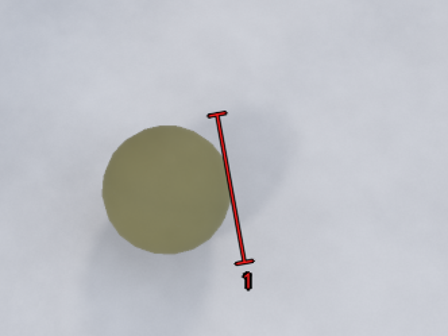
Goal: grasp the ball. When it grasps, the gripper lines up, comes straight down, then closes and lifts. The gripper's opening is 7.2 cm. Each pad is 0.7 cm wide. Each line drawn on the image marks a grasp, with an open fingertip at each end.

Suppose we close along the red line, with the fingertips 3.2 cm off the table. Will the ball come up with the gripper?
No
